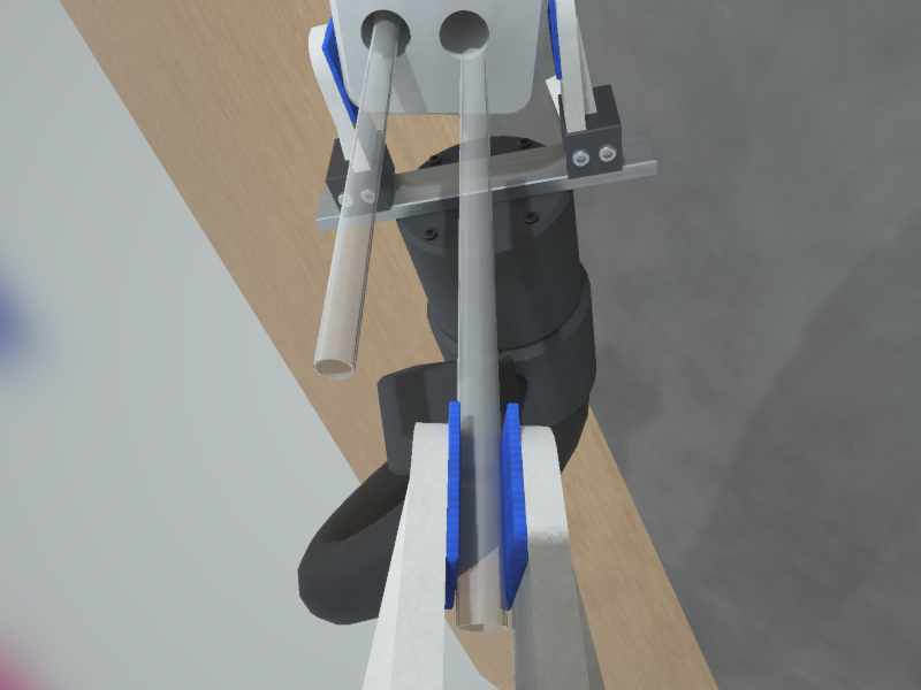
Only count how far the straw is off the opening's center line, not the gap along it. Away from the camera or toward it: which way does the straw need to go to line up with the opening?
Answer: toward
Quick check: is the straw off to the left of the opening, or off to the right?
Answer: It's off to the right.
